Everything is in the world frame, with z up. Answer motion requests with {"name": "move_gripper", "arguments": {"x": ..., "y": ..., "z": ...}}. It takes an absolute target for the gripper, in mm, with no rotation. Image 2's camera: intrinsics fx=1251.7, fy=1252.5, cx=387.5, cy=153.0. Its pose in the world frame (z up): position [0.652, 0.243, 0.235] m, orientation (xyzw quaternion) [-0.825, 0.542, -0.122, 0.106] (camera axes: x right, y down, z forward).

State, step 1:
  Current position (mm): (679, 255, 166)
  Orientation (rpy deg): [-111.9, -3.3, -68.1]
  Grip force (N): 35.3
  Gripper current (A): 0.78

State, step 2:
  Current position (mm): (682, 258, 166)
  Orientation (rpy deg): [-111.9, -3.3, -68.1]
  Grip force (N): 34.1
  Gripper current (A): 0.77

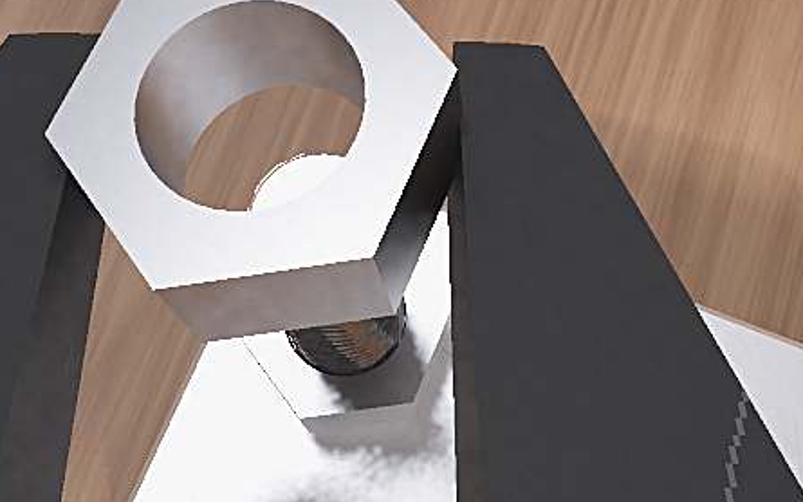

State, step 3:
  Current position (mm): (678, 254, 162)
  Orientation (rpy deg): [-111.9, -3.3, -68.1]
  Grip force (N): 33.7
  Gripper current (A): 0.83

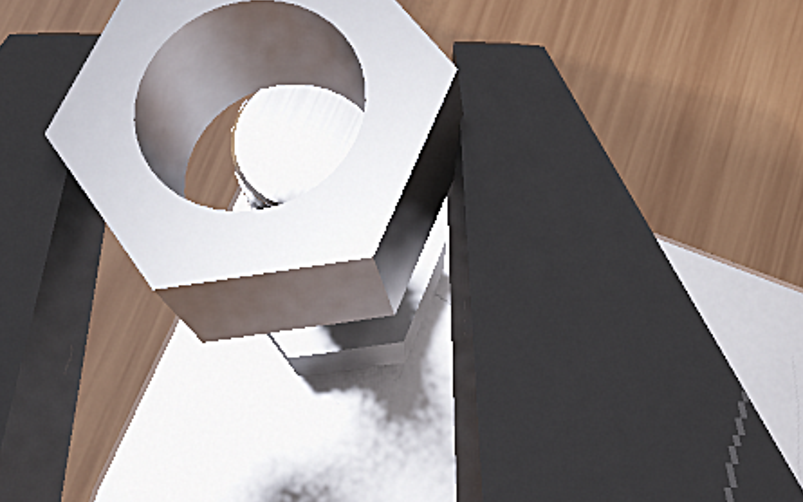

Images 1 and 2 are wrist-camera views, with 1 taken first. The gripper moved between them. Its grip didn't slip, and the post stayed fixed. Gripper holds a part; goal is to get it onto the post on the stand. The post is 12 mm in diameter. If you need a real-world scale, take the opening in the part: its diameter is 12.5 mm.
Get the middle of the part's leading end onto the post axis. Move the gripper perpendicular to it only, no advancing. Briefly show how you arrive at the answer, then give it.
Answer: Now at (678, 254, 162)
Move by (8, 4, 0)
x: 678 + 8 = 686
y: 254 + 4 = 258
z: 162 + 0 = 162
Answer: {"name": "move_gripper", "arguments": {"x": 686, "y": 258, "z": 162}}

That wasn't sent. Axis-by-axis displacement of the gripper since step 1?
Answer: (-1, -1, -4)

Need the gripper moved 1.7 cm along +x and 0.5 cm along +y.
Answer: {"name": "move_gripper", "arguments": {"x": 695, "y": 259, "z": 162}}
